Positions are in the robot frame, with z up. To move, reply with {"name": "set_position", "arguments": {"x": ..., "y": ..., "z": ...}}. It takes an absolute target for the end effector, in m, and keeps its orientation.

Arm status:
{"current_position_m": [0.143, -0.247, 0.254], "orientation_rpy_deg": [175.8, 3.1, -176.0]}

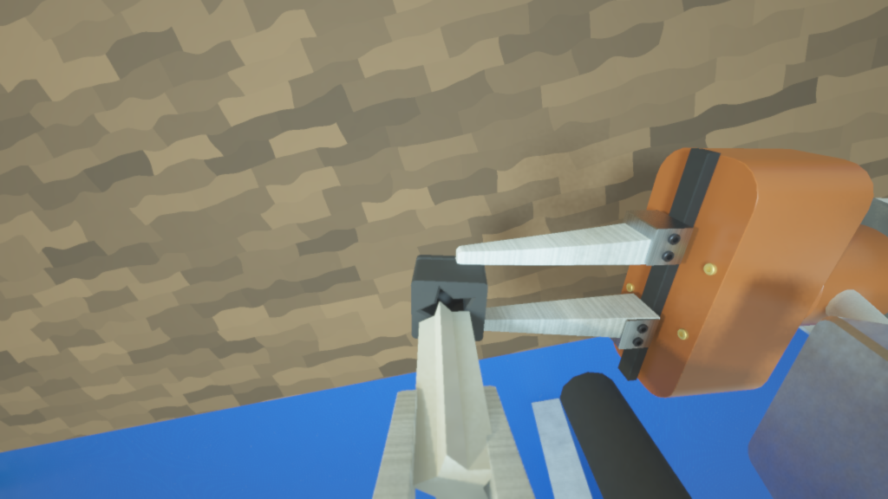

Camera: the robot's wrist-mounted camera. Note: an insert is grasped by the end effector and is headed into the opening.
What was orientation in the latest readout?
[175.8, 3.1, -176.0]
